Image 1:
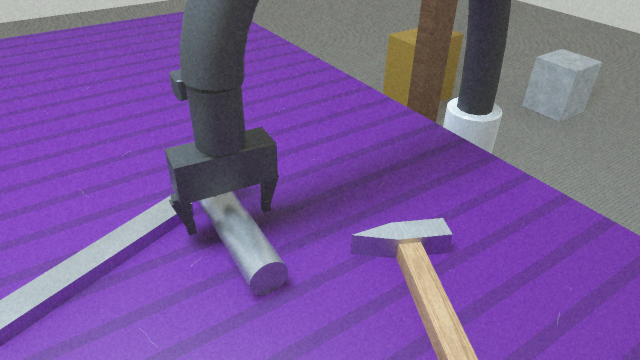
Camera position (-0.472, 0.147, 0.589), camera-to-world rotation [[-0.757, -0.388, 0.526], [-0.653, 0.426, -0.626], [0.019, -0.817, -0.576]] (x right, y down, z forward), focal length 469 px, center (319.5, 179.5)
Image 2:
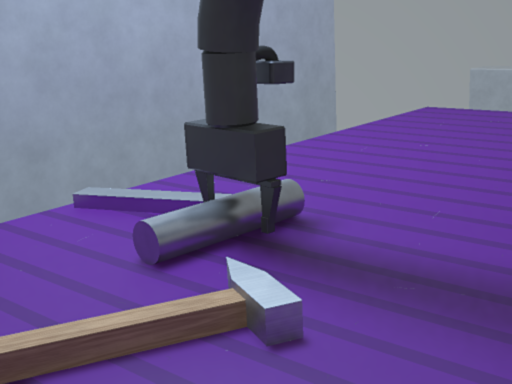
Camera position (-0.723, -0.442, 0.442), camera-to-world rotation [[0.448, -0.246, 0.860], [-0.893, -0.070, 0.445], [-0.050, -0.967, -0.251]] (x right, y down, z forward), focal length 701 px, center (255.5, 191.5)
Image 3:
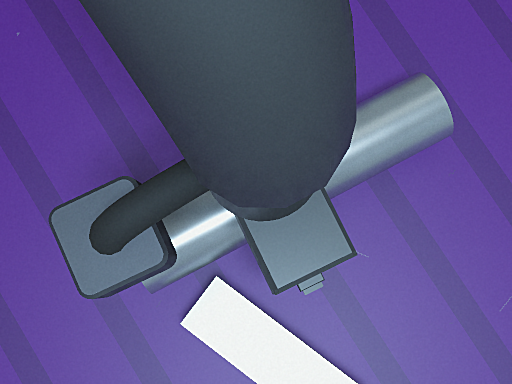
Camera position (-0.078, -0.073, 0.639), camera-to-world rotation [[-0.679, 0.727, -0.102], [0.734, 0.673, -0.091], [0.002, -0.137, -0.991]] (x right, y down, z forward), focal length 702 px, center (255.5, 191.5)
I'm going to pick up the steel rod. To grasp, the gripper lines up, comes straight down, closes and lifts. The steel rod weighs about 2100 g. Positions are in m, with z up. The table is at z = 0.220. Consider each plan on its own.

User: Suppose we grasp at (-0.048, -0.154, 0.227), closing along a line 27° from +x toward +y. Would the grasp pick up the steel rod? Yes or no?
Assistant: No

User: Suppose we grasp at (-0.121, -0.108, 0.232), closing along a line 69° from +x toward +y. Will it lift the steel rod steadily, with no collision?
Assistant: No
